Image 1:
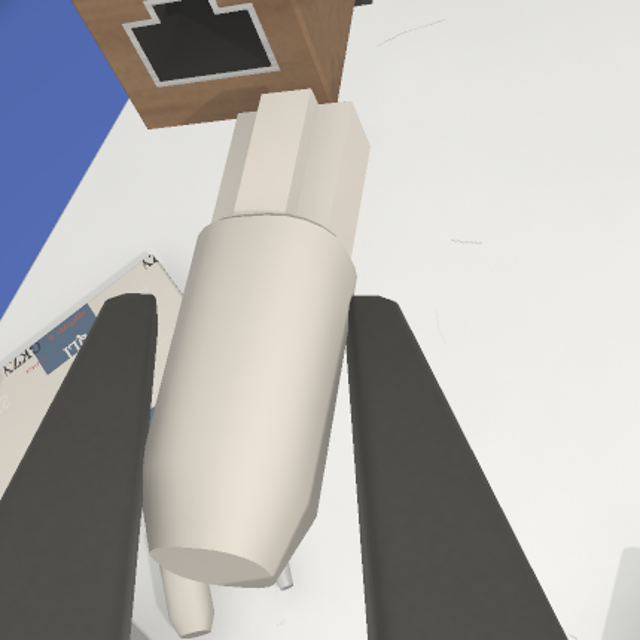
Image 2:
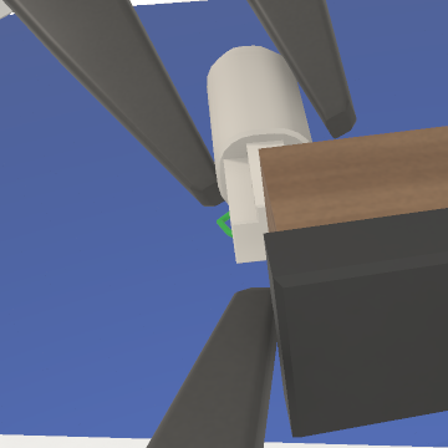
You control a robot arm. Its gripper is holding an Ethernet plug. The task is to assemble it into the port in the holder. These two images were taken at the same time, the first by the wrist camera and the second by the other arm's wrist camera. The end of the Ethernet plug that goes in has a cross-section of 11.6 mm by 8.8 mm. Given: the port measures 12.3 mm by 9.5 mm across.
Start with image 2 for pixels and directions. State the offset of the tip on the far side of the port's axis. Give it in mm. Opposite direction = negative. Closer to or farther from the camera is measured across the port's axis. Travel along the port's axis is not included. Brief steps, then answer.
Image 2: tip at (279, 239), port at (356, 209)
Image 1: tip at (305, 127), port at (201, 47)
Let g be the gap along the axis, d the offset away from image 2's camera, and s the offset to the right in image 2
s ≈ -10.2 mm
In image 2 it looks -0.6 mm out along the axis: 0.63 g - 0.77 d - 0.06 s = -0.6
In image 1 it looks 4.5 mm out along the axis: 0.71 g + 0.64 d + 0.28 s = 4.5
Solving: g = 5.1 mm, d = 5.8 mm
=> 5.8

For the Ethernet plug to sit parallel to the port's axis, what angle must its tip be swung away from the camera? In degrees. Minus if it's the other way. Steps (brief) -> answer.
Tip at (279, 239)
30 mm back along its center line: (258, 120)
If it were straight, that would be at (250, 114)
The difference has a component of 7.6 px away from the camera
At about 5.86 px/mm, that's 7.6 / 5.86 = 1.3 mm
Its tail end leans asin(1.3 / 30) = 2° that way, so its tip points towards the camera
=> 2

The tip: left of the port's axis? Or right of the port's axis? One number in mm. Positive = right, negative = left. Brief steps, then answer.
Tip at (279, 239), port at (356, 209)
Gap along the axis ≈ 5.2 mm
Pushed straight in, it lands at (285, 266)
Its miss has a component of 83.3 px left
Scale that way ≈ 8.15 px/mm
Offset = 83.3 / 8.15 = 10.2 mm
=> -10.2

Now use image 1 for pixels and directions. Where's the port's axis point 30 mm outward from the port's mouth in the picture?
(134, 302)

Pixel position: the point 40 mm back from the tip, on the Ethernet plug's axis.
(224, 512)

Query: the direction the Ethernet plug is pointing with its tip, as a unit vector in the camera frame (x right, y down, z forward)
[0.18, -0.88, 0.44]

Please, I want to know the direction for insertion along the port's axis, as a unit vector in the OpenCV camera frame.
[0.16, -0.86, 0.48]

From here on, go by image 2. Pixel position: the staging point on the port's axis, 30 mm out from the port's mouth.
(313, 82)

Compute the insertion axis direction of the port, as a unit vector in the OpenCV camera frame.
[0.24, 0.72, -0.65]

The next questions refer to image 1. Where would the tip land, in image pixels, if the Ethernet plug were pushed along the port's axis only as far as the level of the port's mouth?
(312, 88)
